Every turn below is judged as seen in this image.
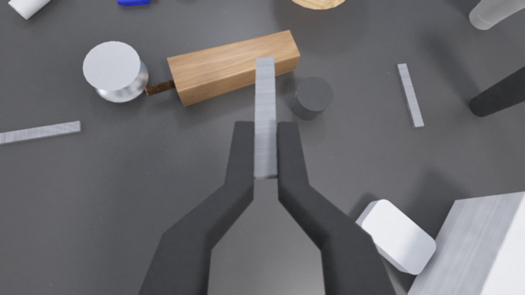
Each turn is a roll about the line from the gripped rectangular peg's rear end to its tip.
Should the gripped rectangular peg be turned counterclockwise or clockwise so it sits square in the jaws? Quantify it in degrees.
8° clockwise
